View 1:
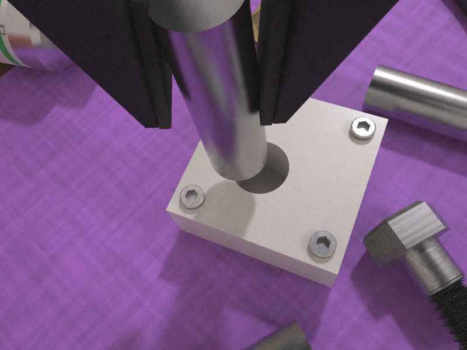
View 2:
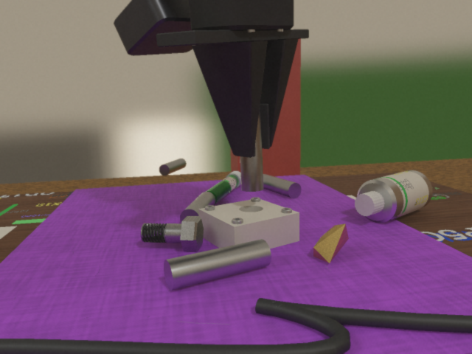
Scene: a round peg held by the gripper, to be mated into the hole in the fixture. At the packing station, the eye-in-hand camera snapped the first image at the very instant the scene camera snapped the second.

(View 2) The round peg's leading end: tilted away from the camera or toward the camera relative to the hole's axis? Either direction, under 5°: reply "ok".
ok
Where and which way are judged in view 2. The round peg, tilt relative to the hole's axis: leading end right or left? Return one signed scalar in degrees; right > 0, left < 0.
1
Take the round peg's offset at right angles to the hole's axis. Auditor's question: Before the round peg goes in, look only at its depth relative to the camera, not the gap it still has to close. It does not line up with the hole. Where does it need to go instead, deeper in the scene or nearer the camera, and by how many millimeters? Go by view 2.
Nearer the camera, 4.6 mm
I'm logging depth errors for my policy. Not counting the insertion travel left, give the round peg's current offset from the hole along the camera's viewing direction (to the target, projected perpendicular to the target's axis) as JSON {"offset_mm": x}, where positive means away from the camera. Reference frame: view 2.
{"offset_mm": 4.6}
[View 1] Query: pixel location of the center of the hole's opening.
x=260, y=166
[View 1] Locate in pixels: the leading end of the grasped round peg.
x=238, y=153
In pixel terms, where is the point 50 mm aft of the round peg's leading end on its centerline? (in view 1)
x=198, y=2
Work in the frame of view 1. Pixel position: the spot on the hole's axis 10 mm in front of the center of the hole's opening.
x=257, y=149
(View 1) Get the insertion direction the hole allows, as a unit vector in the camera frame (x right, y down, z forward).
[0.12, 0.40, 0.91]
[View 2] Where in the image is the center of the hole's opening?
x=251, y=208
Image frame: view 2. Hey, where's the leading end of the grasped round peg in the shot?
x=252, y=189
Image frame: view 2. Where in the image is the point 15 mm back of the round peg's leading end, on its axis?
x=251, y=166
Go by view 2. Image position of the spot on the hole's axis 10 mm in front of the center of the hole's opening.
x=250, y=193
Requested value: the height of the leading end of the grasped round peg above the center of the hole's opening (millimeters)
11.6 mm
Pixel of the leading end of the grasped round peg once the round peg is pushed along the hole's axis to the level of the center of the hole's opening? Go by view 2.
x=253, y=206
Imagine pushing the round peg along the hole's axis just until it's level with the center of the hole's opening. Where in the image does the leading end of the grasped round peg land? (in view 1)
x=243, y=172
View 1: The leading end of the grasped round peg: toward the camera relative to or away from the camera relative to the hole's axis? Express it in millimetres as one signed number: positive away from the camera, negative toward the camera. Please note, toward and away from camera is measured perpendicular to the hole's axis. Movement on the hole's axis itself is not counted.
-0.8
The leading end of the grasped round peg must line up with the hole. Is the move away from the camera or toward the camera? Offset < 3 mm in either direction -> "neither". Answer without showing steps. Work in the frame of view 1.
neither
